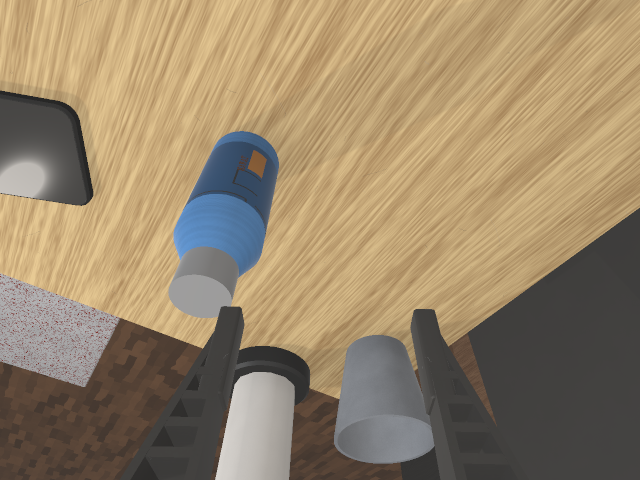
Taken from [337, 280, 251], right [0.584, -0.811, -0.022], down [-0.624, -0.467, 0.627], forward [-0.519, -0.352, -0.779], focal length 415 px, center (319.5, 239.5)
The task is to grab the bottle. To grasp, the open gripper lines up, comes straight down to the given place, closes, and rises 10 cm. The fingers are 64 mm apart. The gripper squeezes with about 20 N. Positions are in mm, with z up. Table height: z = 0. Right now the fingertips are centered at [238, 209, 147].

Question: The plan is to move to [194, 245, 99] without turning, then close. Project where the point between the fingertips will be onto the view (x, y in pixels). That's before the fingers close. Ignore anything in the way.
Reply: [215, 259]

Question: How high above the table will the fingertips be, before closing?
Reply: 99 mm

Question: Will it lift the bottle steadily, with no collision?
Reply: Yes

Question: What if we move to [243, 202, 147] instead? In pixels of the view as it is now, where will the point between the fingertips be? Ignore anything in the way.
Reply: [347, 317]

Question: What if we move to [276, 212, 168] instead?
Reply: [394, 298]

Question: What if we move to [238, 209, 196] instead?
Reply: [325, 450]

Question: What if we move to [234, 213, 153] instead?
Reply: [310, 330]

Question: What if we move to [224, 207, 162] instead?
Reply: [308, 370]

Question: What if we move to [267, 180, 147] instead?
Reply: [436, 305]

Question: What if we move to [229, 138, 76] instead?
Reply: [416, 280]

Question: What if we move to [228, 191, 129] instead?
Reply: [346, 315]
